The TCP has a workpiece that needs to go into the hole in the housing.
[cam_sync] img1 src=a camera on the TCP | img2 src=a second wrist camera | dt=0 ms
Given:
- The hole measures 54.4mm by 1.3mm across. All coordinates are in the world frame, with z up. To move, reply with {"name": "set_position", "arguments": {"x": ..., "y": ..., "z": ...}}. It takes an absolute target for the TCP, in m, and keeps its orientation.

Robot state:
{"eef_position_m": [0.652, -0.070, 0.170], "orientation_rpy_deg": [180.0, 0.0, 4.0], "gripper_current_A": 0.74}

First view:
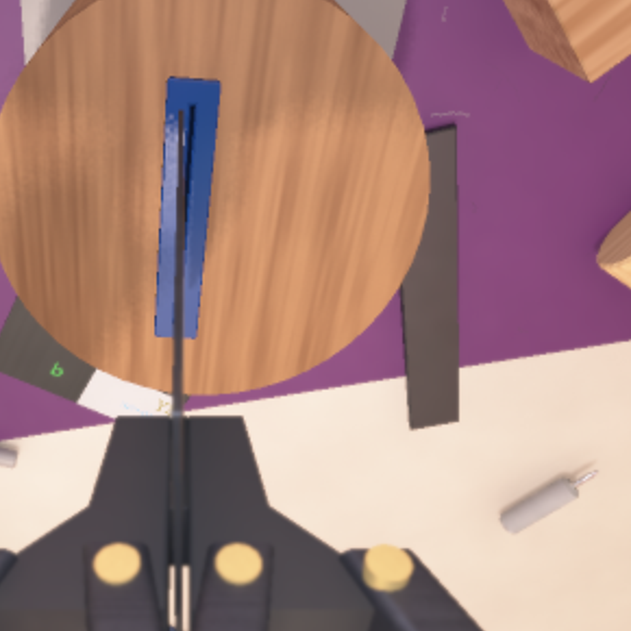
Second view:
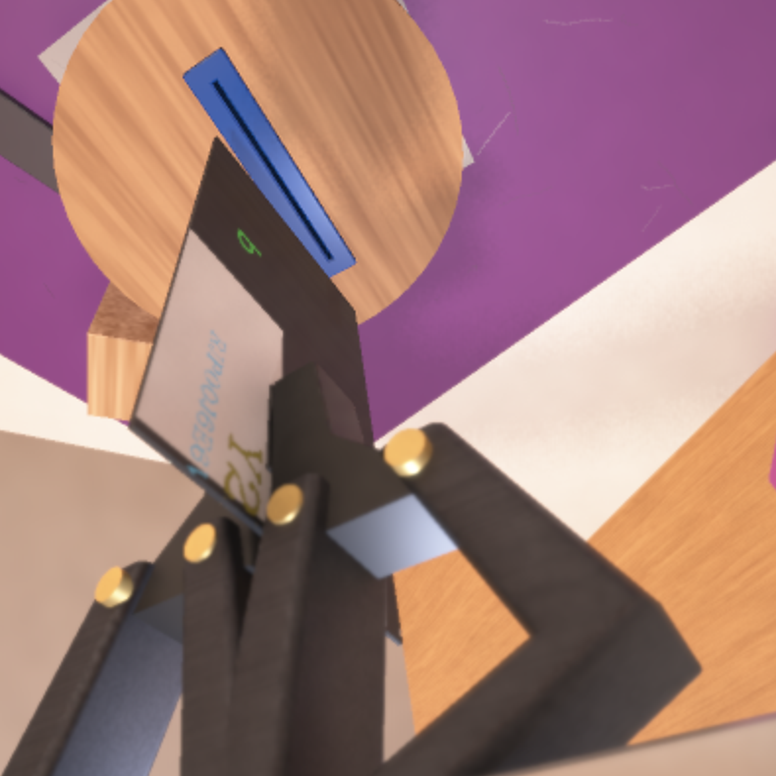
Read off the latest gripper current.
0.74 A
